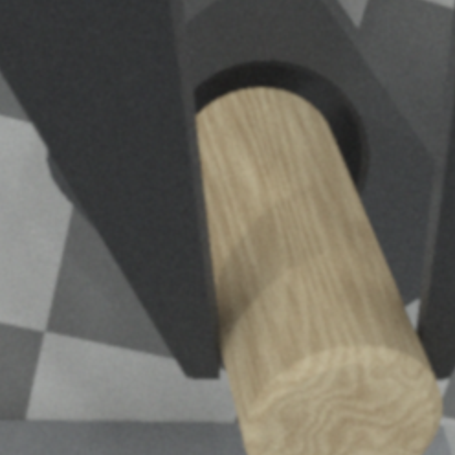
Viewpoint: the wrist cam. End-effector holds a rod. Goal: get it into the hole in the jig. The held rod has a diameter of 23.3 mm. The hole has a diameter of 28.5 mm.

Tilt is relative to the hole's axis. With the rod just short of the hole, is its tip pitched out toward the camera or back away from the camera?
Out toward the camera
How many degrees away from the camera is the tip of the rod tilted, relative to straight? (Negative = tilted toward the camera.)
-9.8°
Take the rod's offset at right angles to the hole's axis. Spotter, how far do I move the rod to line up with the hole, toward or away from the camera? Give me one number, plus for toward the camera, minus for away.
-1.9 mm
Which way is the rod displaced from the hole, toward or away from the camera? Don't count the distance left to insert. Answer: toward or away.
toward
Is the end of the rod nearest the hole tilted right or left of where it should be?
left
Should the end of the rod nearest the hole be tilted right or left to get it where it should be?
right
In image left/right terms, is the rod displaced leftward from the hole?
Yes
